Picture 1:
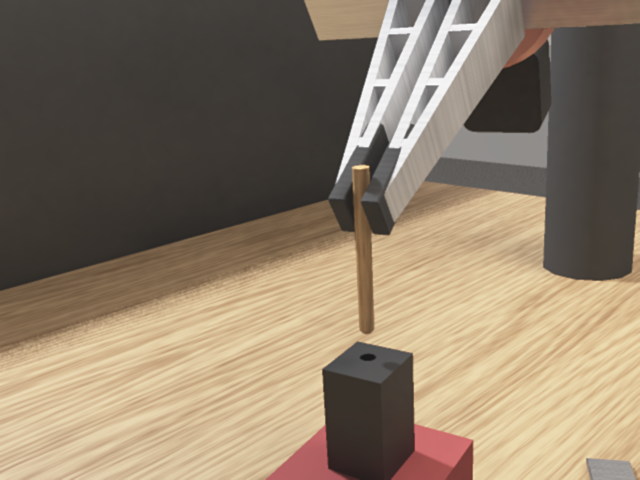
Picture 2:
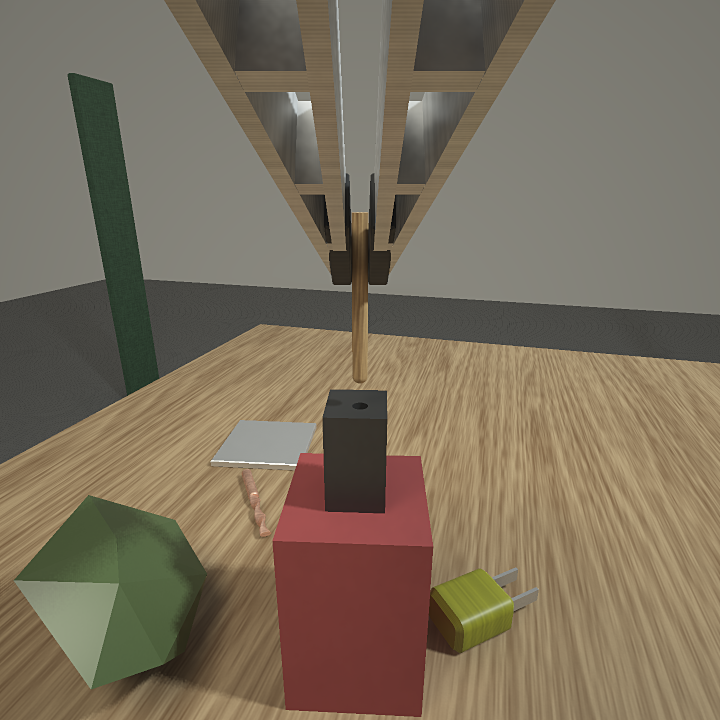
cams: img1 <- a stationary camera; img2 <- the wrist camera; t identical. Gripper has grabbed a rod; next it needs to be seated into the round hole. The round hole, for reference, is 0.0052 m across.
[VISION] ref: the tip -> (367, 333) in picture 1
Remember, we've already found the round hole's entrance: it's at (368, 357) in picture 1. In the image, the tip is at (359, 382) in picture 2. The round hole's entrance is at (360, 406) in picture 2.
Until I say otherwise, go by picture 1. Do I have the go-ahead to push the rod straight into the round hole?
Yes. It's lined up and straight, so guide it straight in.
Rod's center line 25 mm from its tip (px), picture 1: (364, 256)
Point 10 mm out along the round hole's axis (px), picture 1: (366, 327)
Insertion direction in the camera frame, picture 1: [0.06, 0.96, 0.28]
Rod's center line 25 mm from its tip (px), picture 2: (359, 306)
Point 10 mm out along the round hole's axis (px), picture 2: (360, 377)
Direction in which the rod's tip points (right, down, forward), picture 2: [0.00, 0.94, 0.34]
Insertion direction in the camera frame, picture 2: [0.00, 0.94, 0.34]
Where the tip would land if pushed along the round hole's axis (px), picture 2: (359, 405)
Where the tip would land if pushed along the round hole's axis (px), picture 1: (368, 357)
